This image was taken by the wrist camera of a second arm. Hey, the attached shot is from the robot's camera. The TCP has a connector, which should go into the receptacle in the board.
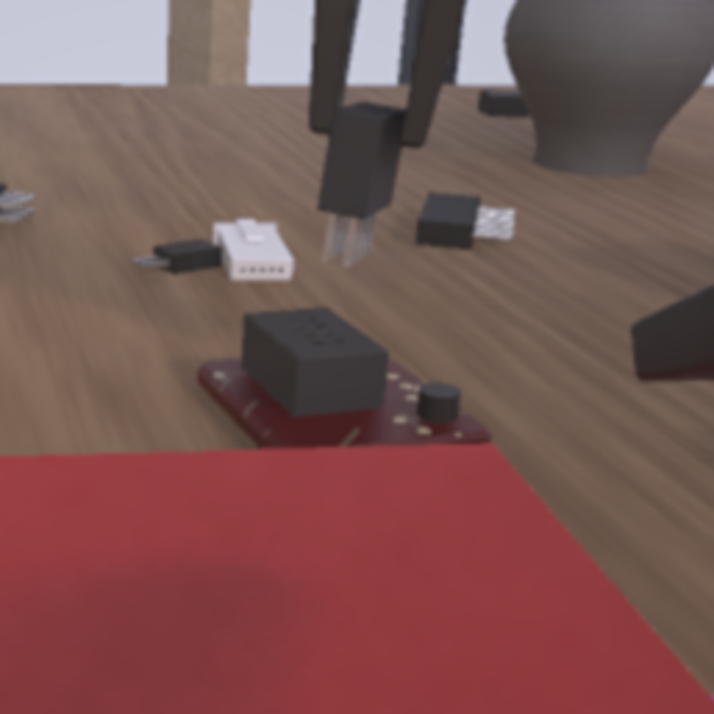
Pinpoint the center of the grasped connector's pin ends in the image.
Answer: [346, 258]
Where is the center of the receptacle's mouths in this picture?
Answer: [314, 330]
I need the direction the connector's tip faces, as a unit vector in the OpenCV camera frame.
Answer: [-0.12, 0.91, 0.40]
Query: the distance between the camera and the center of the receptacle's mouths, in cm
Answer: 19.5 cm
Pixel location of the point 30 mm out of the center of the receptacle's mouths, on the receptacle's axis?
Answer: [329, 134]
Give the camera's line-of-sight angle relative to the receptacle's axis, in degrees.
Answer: 71
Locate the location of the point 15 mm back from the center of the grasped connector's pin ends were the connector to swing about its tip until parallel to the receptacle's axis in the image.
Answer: [354, 166]
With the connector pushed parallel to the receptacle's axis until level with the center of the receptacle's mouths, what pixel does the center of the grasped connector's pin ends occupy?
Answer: [342, 299]
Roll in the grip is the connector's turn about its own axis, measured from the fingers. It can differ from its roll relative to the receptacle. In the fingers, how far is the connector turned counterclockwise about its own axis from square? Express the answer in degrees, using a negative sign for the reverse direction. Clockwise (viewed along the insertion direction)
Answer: -13
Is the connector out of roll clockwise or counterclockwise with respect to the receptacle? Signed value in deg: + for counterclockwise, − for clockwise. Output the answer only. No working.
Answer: -44
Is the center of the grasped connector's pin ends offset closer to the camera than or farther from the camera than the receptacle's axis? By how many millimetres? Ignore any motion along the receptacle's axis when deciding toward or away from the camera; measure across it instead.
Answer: 17.4 mm farther
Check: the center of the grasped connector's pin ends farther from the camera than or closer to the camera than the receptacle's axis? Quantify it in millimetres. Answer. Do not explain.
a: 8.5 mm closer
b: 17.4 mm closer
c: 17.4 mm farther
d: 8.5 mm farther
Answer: c
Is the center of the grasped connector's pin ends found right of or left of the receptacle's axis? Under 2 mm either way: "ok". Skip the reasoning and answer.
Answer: right
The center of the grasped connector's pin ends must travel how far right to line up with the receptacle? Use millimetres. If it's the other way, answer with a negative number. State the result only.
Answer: -4.1
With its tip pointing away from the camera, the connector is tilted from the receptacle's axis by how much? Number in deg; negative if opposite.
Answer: -1
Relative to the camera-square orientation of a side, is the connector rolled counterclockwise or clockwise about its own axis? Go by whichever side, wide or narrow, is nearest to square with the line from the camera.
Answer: clockwise
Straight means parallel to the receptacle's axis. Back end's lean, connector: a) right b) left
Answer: a
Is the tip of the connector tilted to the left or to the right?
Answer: The tip is tilted to the left.
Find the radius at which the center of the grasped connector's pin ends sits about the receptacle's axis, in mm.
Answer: 17.9
